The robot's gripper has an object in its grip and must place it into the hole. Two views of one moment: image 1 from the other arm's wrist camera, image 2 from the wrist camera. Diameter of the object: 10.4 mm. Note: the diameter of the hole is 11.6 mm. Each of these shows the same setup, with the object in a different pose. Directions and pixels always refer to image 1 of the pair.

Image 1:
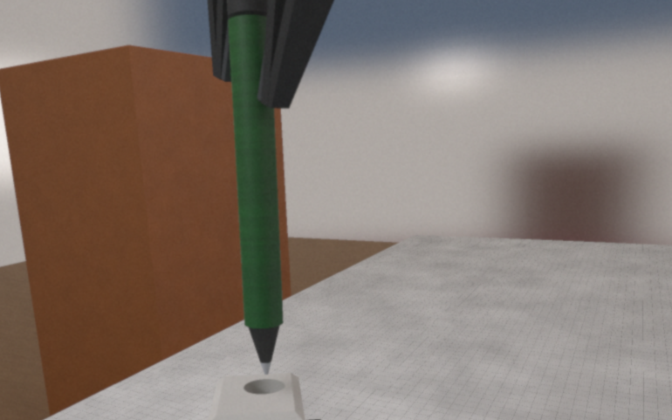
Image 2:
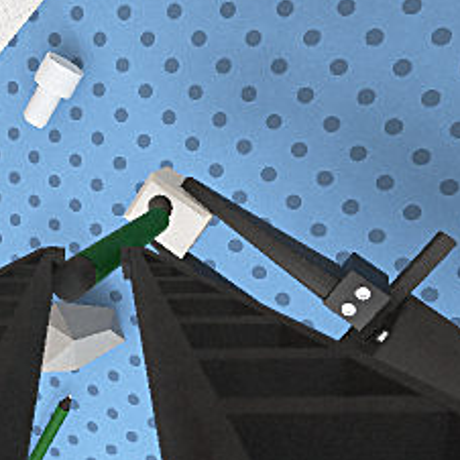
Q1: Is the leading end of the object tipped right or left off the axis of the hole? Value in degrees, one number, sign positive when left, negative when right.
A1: 0.0
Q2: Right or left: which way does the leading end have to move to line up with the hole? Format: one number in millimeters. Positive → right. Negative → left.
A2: -1
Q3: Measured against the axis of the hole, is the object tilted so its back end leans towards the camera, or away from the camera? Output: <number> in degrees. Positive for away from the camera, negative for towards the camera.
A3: 0.0
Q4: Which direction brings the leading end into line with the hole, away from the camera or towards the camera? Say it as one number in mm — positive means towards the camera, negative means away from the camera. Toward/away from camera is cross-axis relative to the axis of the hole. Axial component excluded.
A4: -5
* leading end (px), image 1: x=266, y=374
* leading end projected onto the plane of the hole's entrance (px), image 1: x=267, y=392

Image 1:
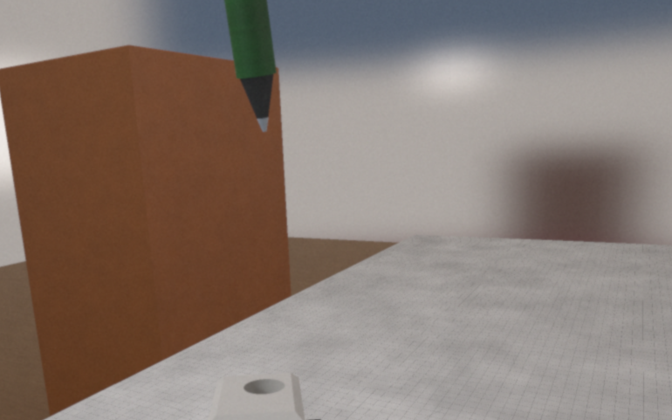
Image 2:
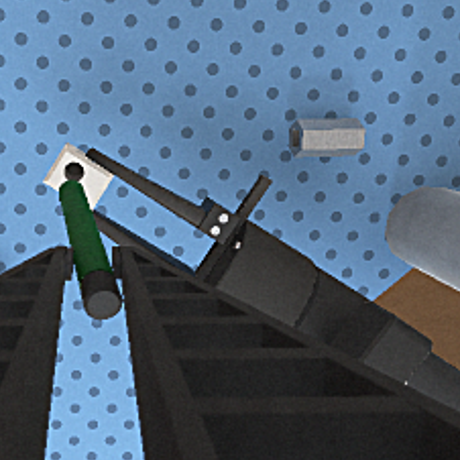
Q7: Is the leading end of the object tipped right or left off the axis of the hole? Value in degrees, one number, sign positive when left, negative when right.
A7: -5.9
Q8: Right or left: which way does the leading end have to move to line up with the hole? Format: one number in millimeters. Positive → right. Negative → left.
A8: -3
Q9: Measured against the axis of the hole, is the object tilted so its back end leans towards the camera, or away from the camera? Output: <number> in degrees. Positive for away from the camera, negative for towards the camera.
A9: -12.5
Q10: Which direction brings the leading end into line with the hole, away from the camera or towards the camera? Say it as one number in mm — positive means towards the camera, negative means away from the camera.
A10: 2
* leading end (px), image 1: x=264, y=131
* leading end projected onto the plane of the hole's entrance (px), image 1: x=276, y=382
